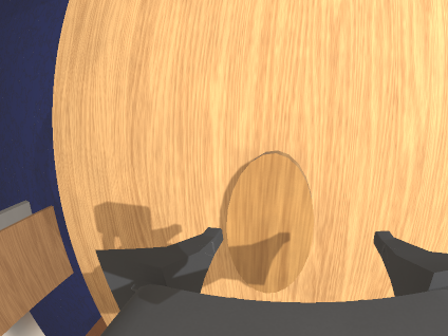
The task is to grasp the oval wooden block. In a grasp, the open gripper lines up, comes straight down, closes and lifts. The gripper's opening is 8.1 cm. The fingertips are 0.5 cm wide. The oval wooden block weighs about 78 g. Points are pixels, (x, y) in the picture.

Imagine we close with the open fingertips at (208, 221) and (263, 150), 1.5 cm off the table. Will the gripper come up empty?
Yes.
